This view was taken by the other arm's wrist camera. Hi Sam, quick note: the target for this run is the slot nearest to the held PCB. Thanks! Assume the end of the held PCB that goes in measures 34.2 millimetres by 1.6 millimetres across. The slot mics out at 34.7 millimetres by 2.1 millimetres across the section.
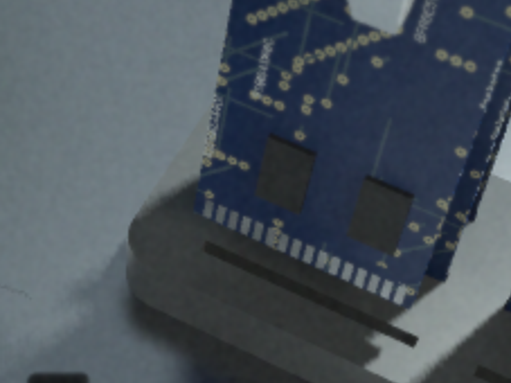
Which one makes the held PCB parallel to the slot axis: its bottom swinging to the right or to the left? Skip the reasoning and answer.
Right
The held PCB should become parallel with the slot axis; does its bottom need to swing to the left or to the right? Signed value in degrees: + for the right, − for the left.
2
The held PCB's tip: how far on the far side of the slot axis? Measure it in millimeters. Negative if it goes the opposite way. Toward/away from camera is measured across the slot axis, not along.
1
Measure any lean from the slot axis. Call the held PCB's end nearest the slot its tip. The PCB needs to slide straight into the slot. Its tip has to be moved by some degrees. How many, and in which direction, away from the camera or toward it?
6 degrees, away from the camera.
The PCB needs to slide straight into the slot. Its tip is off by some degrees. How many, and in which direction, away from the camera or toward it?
6 degrees, toward the camera.
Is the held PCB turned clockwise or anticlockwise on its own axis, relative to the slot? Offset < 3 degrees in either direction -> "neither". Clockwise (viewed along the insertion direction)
neither
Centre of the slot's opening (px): (307, 292)
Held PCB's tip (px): (301, 257)
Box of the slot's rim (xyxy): [199, 240, 419, 348]
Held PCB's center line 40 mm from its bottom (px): (357, 50)
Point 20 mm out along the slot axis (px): (325, 213)
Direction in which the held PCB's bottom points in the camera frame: [-0.11, 0.71, 0.70]
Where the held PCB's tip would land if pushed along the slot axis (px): (294, 287)
